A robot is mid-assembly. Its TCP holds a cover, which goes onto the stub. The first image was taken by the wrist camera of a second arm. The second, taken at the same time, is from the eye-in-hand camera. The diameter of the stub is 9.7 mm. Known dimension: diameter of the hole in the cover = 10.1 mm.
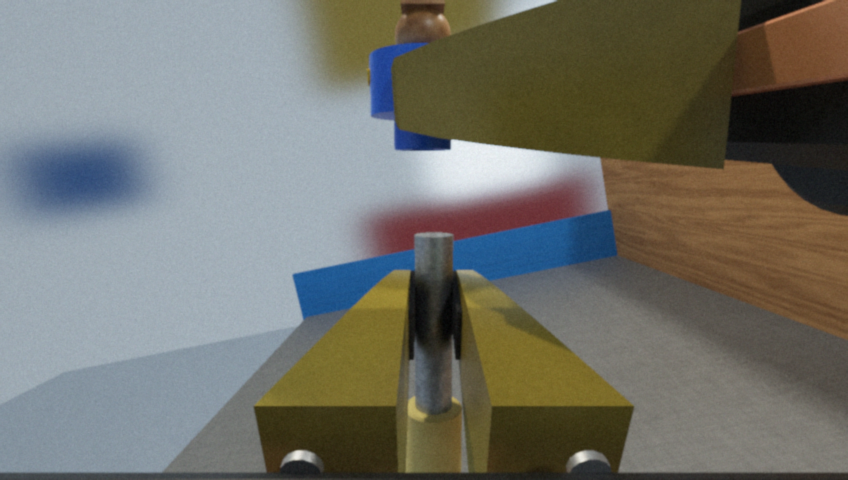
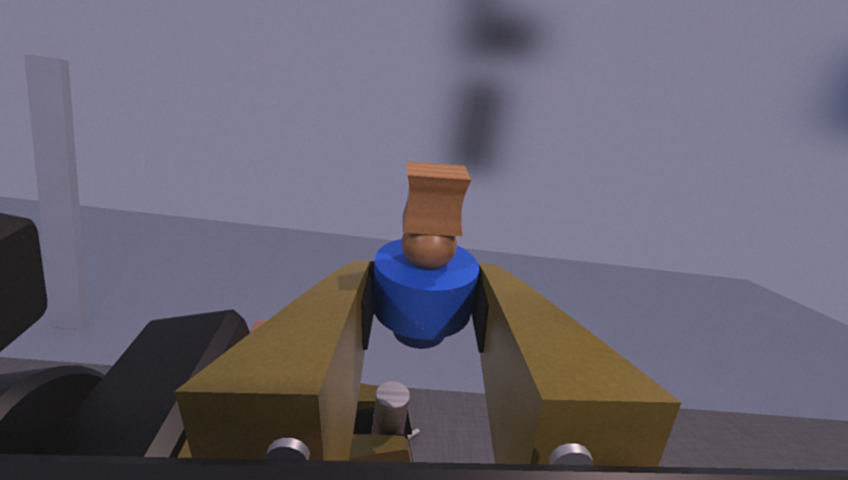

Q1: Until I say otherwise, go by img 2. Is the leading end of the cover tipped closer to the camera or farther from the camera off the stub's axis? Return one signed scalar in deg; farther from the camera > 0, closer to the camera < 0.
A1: 0
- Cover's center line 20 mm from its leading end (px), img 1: x=422, y=67
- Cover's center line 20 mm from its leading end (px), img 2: x=426, y=269
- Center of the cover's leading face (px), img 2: x=419, y=331
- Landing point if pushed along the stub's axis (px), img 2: x=409, y=387
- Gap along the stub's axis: 21.1 mm
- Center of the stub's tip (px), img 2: x=393, y=394
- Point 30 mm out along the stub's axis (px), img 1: x=434, y=111
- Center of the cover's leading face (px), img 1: x=422, y=150

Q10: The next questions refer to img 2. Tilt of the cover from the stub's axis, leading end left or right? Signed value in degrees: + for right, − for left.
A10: 2
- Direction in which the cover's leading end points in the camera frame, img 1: [0.00, 0.98, 0.18]

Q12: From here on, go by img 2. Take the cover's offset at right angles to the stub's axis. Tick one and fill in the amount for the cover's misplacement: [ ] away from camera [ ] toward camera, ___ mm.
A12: Away from camera, 3.4 mm
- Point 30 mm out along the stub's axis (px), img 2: x=405, y=310
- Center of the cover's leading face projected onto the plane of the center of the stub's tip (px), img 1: x=422, y=232
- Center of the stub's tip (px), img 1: x=434, y=234
